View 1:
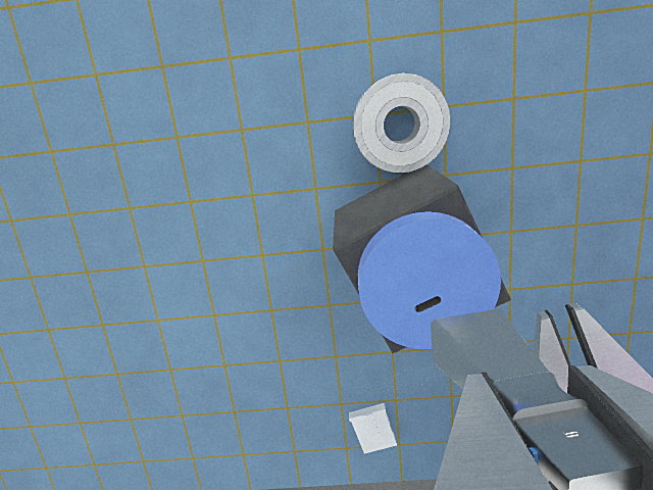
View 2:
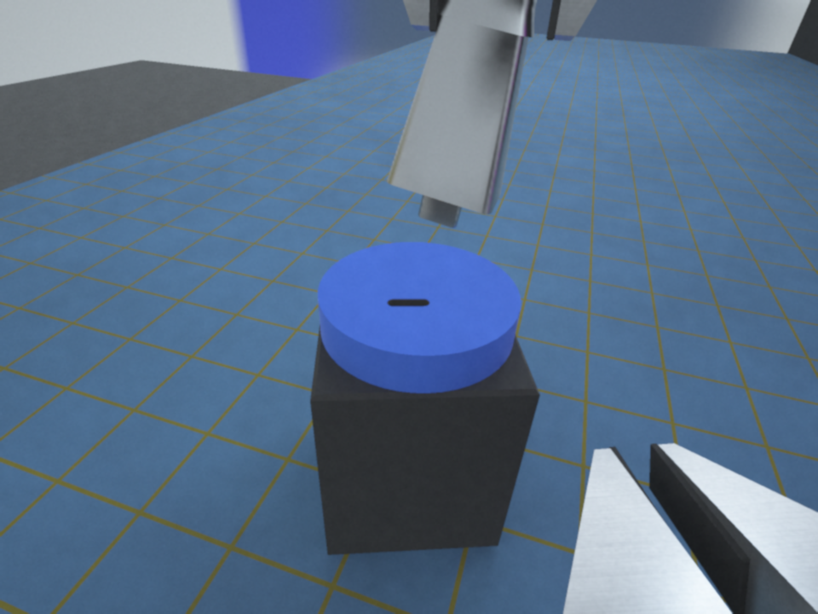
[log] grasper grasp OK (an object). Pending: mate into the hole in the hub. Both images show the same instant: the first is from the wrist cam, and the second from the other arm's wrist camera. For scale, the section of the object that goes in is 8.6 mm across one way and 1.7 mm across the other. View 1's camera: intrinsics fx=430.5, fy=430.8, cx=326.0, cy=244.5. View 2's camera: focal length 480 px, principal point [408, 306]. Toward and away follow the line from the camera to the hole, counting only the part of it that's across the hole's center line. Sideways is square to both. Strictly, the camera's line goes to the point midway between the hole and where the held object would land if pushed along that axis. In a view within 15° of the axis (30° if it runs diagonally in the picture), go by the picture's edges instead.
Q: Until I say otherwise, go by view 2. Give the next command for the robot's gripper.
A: Tilt the object's tail end 9 degrees left, pivoting on its leading end. Twist it 22 degrees counterclockwise, as seen from its tail end. Shift the object 5 mm left and 1 mm to the near side. Then slide it straight in.
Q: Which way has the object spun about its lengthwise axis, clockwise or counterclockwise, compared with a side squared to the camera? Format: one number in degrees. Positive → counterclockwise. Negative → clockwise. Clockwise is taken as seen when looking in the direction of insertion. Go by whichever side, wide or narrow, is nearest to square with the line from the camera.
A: -9
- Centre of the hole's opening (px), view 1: [427, 304]
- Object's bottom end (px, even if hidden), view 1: [456, 326]
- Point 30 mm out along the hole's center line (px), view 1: [448, 349]
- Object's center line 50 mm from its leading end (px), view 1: [560, 435]
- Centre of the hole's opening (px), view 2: [408, 302]
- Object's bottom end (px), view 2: [436, 221]
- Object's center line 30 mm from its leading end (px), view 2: [476, 66]
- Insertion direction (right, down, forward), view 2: [-0.04, 0.82, 0.58]
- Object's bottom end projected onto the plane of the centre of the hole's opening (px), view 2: [430, 302]
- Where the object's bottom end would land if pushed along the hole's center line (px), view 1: [441, 297]
